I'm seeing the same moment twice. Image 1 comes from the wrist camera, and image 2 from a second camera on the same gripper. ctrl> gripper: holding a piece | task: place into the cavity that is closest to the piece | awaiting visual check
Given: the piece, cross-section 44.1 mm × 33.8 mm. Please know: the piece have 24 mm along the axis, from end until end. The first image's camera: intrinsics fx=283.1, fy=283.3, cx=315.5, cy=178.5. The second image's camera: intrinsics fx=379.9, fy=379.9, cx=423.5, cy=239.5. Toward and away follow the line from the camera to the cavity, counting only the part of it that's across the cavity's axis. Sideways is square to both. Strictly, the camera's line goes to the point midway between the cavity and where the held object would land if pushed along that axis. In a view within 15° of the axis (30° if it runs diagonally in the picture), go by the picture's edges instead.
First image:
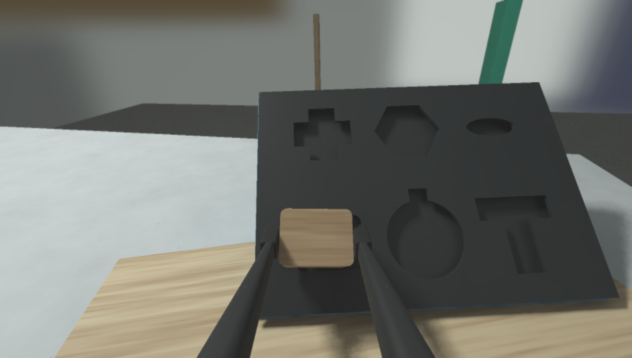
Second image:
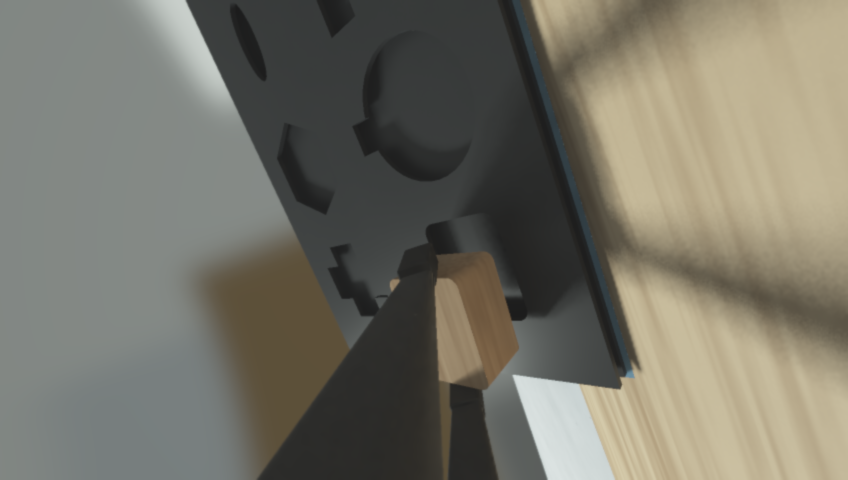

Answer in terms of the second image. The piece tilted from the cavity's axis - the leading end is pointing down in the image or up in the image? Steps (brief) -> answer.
Leading end at (471, 302)
20 mm back along its center line: (442, 327)
If it were straight, that would be at (443, 329)
The difference has a component of 1.6 px up in the image
At about 2.7 px/mm, that's 1.6 / 2.7 = 0.6 mm
Its rear end leans asin(0.6 / 20) = 2° that way, so its leading end points down in the image
So: Down

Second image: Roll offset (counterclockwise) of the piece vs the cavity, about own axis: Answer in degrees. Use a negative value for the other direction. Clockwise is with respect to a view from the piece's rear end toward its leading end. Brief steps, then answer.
Across its leading end, its midline runs from (455, 253) to (485, 348)
Matched to the cavity, that would run from (453, 253) to (487, 349)
So it's rolled about 3° clockwise
So: -3

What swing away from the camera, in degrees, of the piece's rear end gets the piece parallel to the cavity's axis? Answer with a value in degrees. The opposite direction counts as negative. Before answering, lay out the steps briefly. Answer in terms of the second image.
Leading end at (471, 302)
20 mm back along its center line: (442, 327)
If it were straight, that would be at (443, 329)
The difference has a component of 0.8 px closer to the camera
At about 1.61 px/mm, that's 0.8 / 1.61 = 0.5 mm
Its rear end leans asin(0.5 / 20) = 1° that way, so its leading end points farther from the camera
So: 1
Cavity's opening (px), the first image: (329, 242)
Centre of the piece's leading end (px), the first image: (314, 241)
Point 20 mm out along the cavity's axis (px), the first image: (331, 238)
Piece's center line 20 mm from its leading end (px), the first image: (316, 237)
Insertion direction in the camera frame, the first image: [-0.01, 0.33, 0.94]
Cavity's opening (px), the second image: (473, 271)
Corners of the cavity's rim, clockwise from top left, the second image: (421, 226), (491, 210), (531, 321), (459, 319)
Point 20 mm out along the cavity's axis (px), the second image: (446, 294)
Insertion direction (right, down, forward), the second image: [0.61, -0.39, 0.68]
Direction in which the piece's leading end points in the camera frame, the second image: [0.62, -0.36, 0.70]
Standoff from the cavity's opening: 8.2 mm
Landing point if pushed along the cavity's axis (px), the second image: (481, 292)
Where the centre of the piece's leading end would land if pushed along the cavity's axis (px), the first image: (314, 242)

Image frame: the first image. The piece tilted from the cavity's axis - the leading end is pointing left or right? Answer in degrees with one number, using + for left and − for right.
2

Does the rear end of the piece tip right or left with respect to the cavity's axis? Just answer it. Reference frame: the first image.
Right
